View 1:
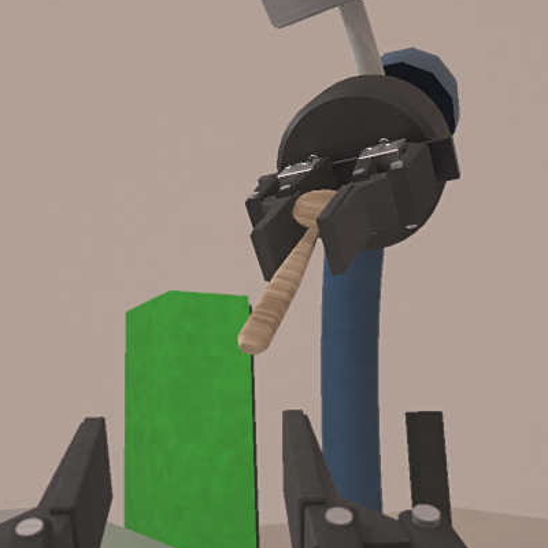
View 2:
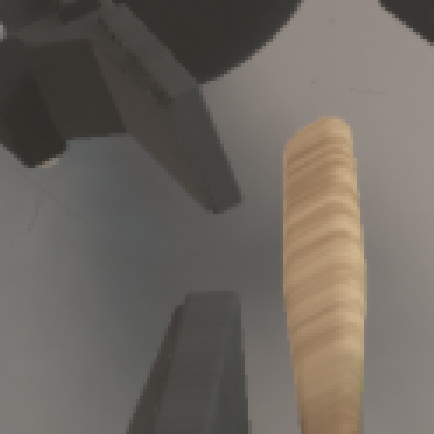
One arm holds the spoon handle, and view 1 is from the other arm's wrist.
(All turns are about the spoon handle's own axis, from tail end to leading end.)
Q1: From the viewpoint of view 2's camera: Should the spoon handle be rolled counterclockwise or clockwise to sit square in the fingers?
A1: clockwise
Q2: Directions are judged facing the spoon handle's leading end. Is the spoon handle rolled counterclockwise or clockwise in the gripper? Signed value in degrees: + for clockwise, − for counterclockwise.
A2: 27.0
